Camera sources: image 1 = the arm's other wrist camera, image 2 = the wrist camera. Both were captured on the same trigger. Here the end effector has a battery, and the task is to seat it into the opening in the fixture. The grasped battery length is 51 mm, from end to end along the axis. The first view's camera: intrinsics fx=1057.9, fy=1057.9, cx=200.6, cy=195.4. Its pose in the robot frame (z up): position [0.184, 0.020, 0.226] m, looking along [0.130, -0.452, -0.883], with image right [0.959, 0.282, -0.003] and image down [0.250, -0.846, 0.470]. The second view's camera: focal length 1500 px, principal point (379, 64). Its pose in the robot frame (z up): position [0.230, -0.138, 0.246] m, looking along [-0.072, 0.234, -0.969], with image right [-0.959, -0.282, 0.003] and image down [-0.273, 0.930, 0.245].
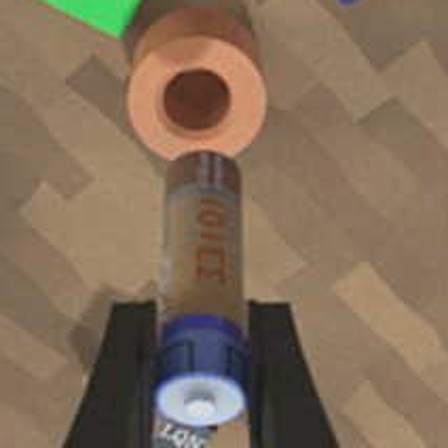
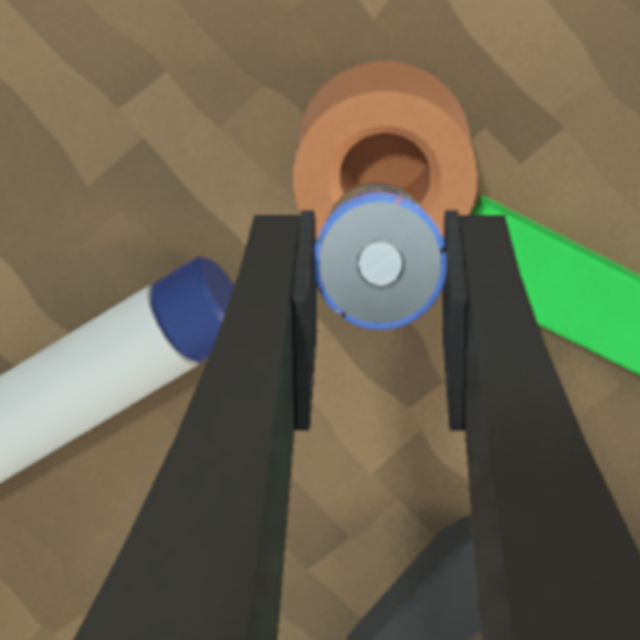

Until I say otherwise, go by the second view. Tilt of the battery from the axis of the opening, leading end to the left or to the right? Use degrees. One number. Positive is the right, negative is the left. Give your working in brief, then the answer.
Leading end at (376, 233)
50 mm back along its center line: (380, 262)
If it were straight, that would be at (376, 398)
The difference has a component of 5.0 px to the right
At about 9.38 px/mm, that's 5.0 / 9.38 = 0.5 mm
Its back end leans asin(0.5 / 50) = 1° that way, so its leading end points to the left
So: -1
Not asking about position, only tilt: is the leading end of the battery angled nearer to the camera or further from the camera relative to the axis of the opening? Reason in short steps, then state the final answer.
Leading end at (376, 233)
50 mm back along its center line: (380, 262)
If it were straight, that would be at (376, 398)
The difference has a component of 127.3 px nearer to the camera
At about 8.66 px/mm, that's 127.3 / 8.66 = 14.7 mm
Its back end leans asin(14.7 / 50) = 17° that way, so its leading end points further from the camera
So: further
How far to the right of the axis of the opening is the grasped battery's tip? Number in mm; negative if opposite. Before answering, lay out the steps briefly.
Leading end at (376, 233), opening at (385, 179)
Gap along the axis ≈ 29.9 mm
Pushed straight in, it lands at (376, 166)
Its miss has a component of 8.7 px to the left
Scale that way ≈ 6.29 px/mm
Offset = 8.7 / 6.29 = 1.4 mm
So: -1.4
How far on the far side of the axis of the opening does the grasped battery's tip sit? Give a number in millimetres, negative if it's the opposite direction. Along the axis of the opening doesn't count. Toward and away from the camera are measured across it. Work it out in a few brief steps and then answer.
The second view: leading end at (376, 233), opening at (385, 179)
The first view: leading end at (203, 176), opening at (196, 103)
Let g be the gap along the axis, d the offset away from the second view's camera, and s the offset to the right in the second view
s ≈ -1.4 mm
In the second view it looks 7.4 mm out along the axis: 0.32 g + 0.95 d + 0.01 s = 7.4
In the first view it looks 13.7 mm out along the axis: 0.39 g - 0.92 d + 0.03 s = 13.7
Solving: g = 29.9 mm, d = -2.3 mm
So: -2.3
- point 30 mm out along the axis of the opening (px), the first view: (195, 166)
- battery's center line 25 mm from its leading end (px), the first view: (202, 278)
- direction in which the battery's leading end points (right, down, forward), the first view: [0.01, -0.71, 0.71]
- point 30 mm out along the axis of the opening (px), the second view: (386, 248)
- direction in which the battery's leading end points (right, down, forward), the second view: [-0.01, 0.05, 1.00]
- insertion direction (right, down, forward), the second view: [0.00, -0.25, 0.97]
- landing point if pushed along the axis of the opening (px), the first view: (203, 112)
